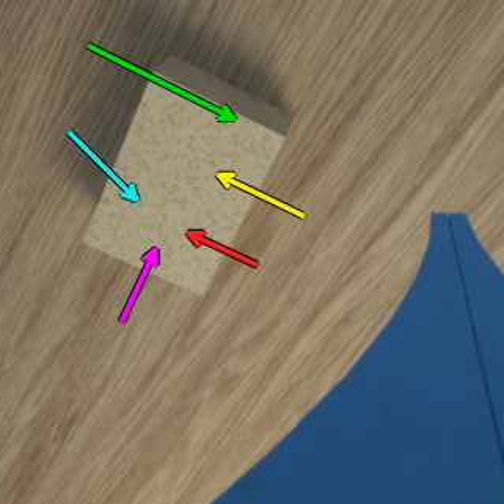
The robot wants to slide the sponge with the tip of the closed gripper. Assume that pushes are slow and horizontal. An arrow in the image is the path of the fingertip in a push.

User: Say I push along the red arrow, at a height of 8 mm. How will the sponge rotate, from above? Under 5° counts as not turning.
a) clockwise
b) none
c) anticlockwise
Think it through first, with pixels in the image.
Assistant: The push goes from (256, 264) to (189, 233).
In the image, it goes mostly left.
The center of mass is at (187, 179). Projected to the push's height, it's at (191, 174).
The push's line passes below the center of mass.
Pushing left, below the center of mass, turns it clockwise.
Answer: a
